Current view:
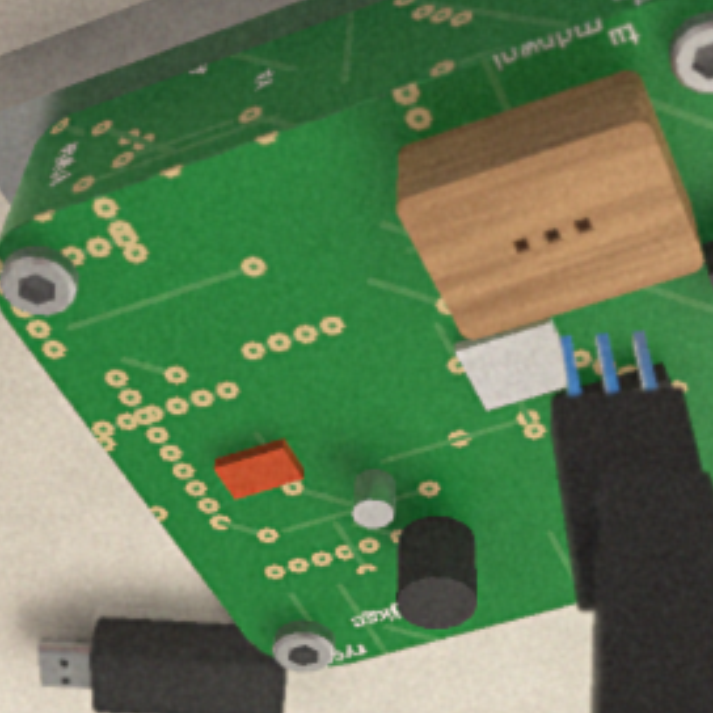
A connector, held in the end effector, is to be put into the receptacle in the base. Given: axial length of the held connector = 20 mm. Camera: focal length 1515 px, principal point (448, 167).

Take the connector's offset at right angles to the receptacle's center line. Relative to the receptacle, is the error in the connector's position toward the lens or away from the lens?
Toward the lens
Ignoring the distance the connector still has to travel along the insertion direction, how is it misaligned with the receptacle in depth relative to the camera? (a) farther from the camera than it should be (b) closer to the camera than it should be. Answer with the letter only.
b
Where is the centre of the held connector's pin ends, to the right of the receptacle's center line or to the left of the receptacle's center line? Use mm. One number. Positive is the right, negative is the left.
3
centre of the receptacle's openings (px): (552, 236)
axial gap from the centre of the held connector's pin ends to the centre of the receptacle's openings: 13 mm
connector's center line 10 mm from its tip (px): (624, 452)
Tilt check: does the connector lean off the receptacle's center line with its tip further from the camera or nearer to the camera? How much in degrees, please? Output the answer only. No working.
nearer, 6 degrees
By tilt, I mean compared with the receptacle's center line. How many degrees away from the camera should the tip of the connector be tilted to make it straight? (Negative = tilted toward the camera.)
6°
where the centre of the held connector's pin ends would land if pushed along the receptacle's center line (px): (586, 220)
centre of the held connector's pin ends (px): (601, 337)
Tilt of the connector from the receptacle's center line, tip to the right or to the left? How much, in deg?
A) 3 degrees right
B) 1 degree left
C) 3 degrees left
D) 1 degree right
C
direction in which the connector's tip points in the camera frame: [-0.07, -0.65, 0.76]
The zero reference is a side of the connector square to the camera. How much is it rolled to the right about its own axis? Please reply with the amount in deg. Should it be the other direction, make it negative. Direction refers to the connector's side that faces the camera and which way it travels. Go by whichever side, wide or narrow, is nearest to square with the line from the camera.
10
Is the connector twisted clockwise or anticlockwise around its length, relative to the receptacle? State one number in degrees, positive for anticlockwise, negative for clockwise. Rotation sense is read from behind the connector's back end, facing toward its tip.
-20
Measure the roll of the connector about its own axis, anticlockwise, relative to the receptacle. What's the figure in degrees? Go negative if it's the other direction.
-20
